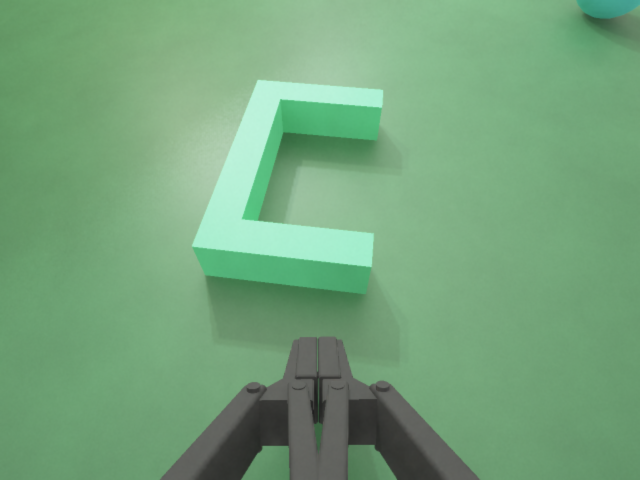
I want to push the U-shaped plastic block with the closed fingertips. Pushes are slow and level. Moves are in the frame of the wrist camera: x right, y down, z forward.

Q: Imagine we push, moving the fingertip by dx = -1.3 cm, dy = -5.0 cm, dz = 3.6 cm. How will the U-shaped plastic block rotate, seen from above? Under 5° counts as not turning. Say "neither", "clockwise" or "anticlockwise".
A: neither
